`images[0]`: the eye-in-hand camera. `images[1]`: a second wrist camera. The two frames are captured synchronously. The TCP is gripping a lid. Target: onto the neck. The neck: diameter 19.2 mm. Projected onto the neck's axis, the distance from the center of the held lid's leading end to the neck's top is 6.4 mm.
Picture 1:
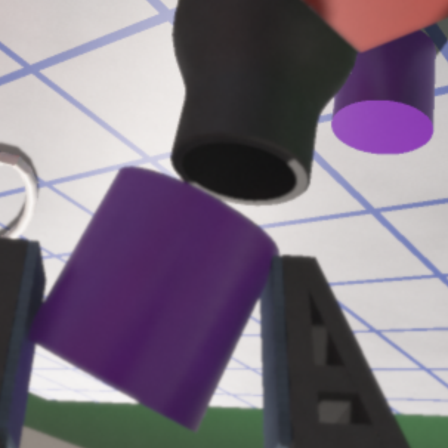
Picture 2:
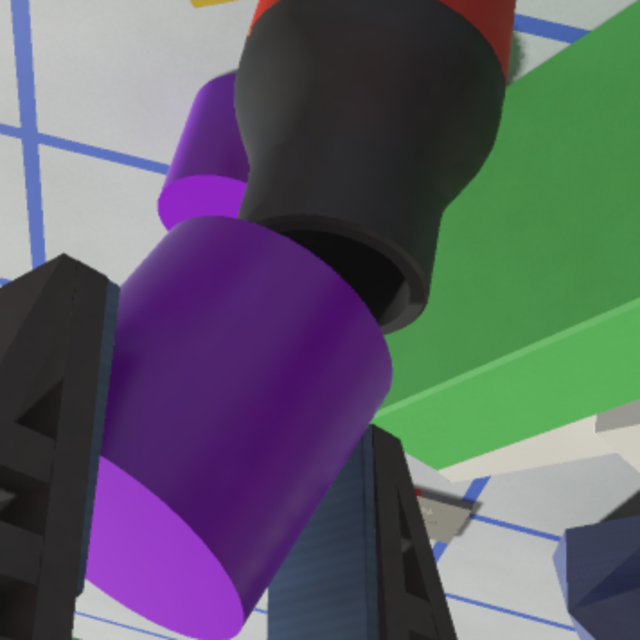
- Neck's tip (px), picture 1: (238, 173)
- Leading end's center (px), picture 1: (198, 212)
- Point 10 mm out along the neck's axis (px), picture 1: (226, 241)
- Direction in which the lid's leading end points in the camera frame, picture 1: [0.46, -0.83, 0.32]
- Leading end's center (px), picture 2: (272, 318)
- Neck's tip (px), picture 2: (324, 283)
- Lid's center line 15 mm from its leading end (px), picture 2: (176, 446)
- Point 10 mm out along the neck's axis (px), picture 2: (303, 376)
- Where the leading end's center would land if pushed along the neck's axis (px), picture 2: (287, 260)
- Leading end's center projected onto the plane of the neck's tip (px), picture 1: (207, 170)
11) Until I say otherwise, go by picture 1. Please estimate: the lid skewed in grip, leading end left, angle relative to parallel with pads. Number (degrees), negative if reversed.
-24
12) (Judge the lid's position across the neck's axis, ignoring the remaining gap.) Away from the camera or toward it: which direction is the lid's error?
Away from the camera.
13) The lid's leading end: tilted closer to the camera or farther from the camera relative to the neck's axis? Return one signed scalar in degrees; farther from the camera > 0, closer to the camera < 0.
-11
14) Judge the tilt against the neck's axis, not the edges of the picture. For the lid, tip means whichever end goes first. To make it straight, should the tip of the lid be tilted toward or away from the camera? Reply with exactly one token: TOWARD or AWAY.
AWAY
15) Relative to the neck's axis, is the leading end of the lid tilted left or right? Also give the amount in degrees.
15° right
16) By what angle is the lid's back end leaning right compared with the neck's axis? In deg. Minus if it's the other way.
-15
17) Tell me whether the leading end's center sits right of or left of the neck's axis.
Left
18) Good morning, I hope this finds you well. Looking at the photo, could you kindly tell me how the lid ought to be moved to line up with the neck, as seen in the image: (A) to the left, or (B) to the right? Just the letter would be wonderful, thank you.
B
